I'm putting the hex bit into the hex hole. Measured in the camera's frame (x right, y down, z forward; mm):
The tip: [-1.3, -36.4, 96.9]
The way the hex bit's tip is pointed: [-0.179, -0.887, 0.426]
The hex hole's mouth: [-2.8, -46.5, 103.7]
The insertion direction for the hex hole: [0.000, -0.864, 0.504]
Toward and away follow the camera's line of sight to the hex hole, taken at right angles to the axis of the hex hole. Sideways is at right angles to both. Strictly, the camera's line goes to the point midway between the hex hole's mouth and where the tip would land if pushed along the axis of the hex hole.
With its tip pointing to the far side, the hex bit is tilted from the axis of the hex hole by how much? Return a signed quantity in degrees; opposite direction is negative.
-4
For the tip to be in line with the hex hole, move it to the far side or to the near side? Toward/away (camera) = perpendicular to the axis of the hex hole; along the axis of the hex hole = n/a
far side
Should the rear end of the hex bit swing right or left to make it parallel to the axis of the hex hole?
left
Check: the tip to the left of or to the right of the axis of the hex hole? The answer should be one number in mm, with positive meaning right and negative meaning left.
1.5
